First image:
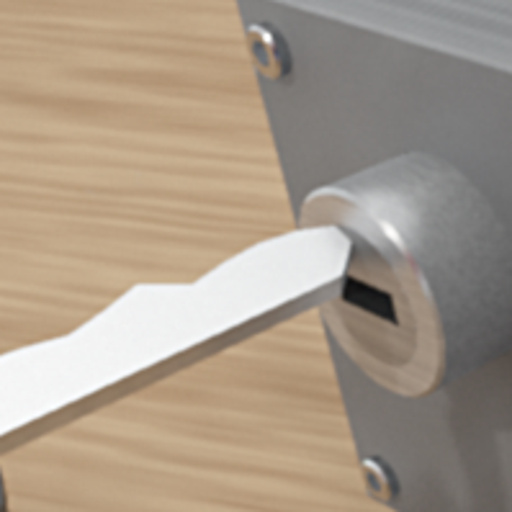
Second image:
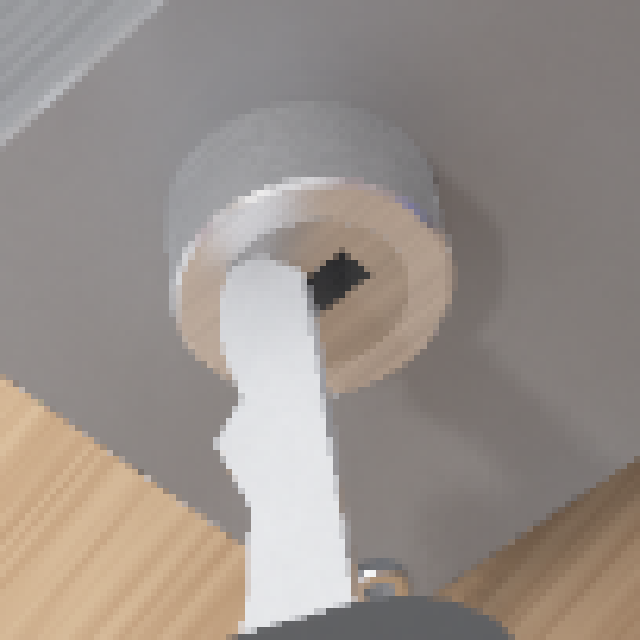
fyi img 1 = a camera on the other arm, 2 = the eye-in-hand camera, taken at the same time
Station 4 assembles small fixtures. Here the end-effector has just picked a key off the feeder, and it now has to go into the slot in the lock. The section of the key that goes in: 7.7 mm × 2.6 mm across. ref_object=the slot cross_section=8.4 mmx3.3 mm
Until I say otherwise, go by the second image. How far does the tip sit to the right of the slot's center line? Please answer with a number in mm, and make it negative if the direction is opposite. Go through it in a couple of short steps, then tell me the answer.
Tip at (252,273), slot at (313,295)
Gap along the axis ≈ 0.2 mm
Pushed straight in, it lands at (252,271)
Its miss has a component of 57.2 px left
Scale that way ≈ 14.04 px/mm
Offset = 57.2 / 14.04 = 4.1 mm
Answer: -4.1

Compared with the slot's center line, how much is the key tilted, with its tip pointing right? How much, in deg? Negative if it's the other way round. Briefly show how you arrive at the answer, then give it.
Tip at (252,273)
30 mm back along its center line: (293,589)
If it were straight, that would be at (295,582)
The difference has a component of 2.6 px left
At about 16.33 px/mm, that's 2.6 / 16.33 = 0.2 mm
Its rear end leans asin(0.2 / 30) = 0° that way
Answer: 0

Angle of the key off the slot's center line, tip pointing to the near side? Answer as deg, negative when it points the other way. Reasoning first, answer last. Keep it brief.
If it were straight, the key would be seen about 39° from end-on
It's seen about 41° from end-on
Its rear end leans 41 - 39 = 2° to the far side, so its tip points to the near side
Answer: 2

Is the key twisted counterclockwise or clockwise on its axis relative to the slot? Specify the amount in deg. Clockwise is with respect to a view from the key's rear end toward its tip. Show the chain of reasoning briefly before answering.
Across its tip, its midline runs from (237,278) to (267,268)
Matched to the slot, that would run from (240,282) to (264,264)
So it's rolled about 24° clockwise
Answer: Clockwise, 24°

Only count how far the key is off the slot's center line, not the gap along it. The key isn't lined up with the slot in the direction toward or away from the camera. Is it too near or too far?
Too near
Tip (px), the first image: (342,244)
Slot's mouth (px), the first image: (366,297)
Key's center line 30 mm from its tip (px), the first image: (7,395)
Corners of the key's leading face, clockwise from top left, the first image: (334,226), (351,242), (350,262), (334,247)
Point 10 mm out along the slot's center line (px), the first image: (269,343)
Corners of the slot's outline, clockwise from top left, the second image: (255,316), (342,249), (372,274), (286,340)
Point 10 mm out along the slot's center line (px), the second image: (329,388)
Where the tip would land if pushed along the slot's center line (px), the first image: (344,243)
